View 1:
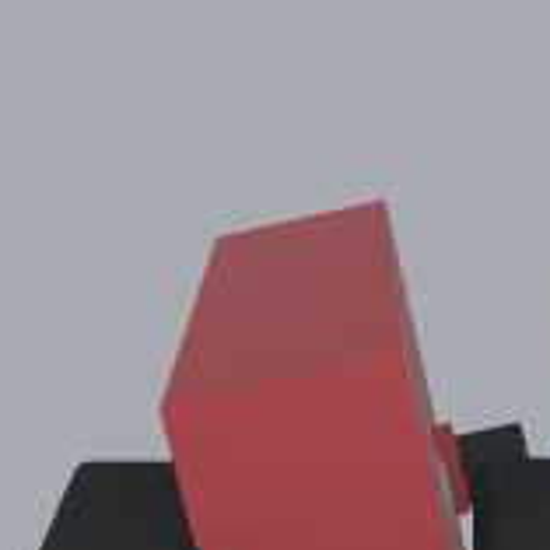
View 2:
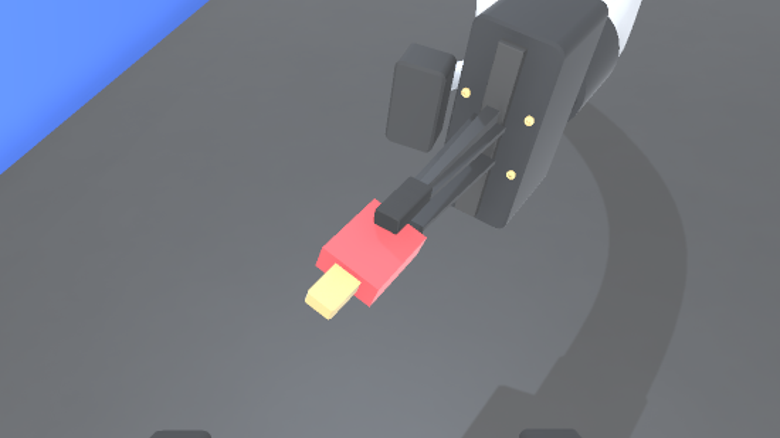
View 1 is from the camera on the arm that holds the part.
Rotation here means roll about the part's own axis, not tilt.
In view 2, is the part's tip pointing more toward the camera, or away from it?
Toward
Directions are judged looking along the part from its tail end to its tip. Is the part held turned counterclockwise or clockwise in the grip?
Counterclockwise
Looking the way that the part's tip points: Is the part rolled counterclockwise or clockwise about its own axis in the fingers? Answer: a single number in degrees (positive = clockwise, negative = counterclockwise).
-13
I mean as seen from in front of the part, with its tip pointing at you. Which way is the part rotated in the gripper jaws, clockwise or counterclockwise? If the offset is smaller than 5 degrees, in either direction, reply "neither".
Clockwise
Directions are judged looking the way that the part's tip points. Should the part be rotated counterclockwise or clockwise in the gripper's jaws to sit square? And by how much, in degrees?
Clockwise, 13 degrees
